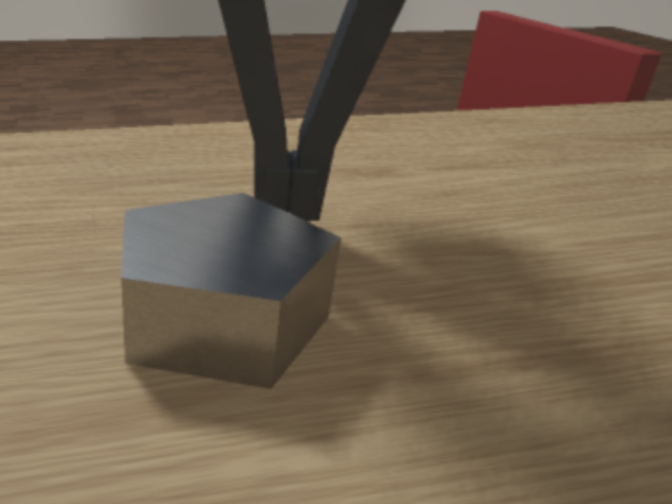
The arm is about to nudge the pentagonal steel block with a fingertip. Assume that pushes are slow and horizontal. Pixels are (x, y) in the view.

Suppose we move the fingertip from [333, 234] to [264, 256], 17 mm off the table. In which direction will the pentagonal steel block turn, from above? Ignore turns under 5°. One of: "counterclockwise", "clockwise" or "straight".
straight
